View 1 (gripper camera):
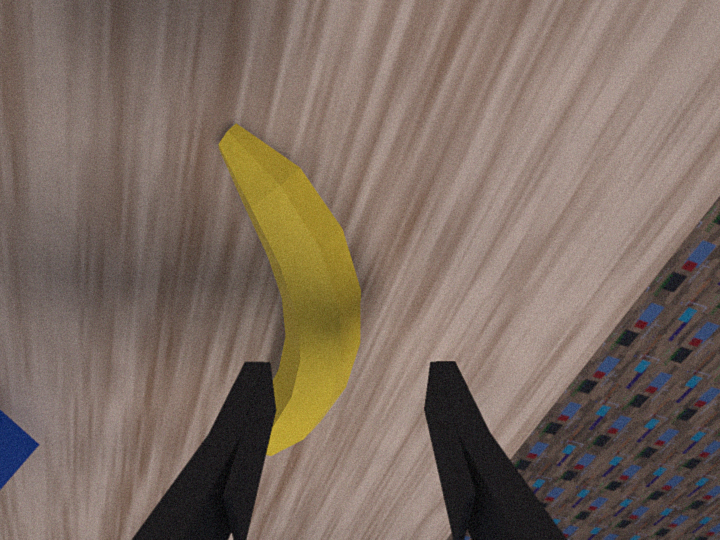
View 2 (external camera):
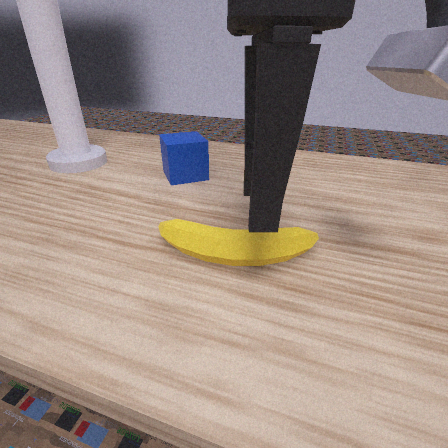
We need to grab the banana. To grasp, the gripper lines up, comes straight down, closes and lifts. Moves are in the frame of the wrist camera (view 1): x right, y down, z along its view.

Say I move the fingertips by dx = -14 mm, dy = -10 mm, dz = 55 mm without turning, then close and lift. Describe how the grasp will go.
It's held firmly, and lifts cleanly.

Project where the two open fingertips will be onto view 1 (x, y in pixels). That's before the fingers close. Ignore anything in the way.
(271, 327) and (374, 327)

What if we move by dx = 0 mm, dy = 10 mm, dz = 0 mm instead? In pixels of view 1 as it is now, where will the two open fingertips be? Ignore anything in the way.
(273, 419) and (426, 418)

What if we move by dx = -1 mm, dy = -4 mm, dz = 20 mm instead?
(283, 359) and (413, 358)

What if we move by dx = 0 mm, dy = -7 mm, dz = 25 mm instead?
(289, 347) and (414, 346)

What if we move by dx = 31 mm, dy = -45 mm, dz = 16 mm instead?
(371, 243) and (504, 243)

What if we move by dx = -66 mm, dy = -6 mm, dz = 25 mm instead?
(111, 348) and (238, 347)

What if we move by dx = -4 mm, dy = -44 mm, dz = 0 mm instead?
(260, 243) and (413, 244)

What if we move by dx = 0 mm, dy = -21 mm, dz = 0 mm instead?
(273, 319) and (426, 319)
